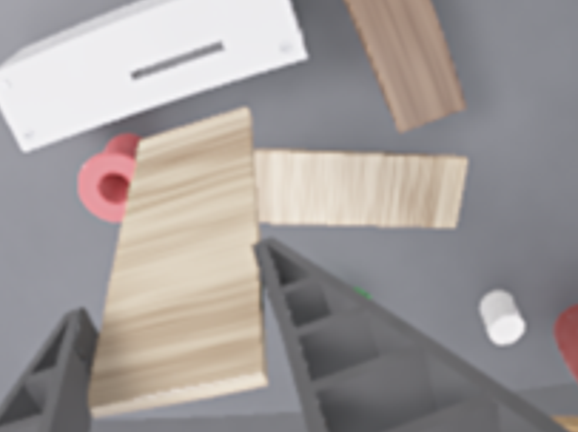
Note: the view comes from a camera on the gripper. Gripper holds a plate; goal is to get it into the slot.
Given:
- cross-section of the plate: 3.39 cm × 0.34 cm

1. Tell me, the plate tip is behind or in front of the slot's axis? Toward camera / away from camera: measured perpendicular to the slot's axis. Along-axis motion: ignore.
behind

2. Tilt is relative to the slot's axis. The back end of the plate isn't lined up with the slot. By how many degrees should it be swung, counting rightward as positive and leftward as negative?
-6.3°

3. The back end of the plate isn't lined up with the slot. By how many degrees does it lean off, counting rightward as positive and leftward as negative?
+6.3°

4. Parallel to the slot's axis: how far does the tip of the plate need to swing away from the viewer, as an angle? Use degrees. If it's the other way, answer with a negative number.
5.5

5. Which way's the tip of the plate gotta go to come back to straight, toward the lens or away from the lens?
Away

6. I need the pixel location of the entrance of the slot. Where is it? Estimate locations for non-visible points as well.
(176, 61)

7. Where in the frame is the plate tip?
(195, 128)

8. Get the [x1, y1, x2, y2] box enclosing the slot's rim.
[128, 39, 226, 82]

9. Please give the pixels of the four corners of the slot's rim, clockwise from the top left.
(128, 72), (222, 39), (226, 50), (132, 82)

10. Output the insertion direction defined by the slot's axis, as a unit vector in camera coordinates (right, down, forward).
[0.13, -0.54, 0.83]

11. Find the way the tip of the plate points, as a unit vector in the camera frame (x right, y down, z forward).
[0.06, -0.65, 0.76]

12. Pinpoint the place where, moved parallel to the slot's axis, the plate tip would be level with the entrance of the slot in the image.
(206, 91)
